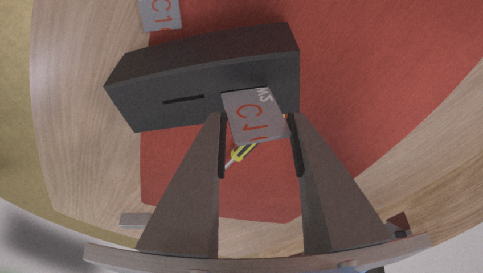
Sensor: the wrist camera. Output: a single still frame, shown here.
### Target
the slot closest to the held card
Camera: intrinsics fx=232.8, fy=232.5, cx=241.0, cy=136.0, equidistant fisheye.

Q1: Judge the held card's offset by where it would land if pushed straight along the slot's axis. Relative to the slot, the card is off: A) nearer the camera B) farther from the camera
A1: A

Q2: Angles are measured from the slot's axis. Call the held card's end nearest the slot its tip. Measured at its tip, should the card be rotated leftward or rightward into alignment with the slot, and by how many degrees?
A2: Rightward, 13°

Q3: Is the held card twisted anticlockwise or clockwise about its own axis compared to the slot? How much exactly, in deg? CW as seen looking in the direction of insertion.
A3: 10° clockwise
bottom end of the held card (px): (245, 91)
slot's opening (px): (243, 90)
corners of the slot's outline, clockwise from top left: (220, 91), (267, 85), (267, 89), (221, 95)
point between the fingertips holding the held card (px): (257, 115)
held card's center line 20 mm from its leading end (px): (256, 119)
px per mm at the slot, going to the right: 1.9
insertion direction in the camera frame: [-0.01, -0.77, 0.64]
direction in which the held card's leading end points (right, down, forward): [-0.23, -0.75, 0.62]
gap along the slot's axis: 4.3 mm
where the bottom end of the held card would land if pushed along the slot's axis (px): (244, 85)
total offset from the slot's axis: 3.0 mm
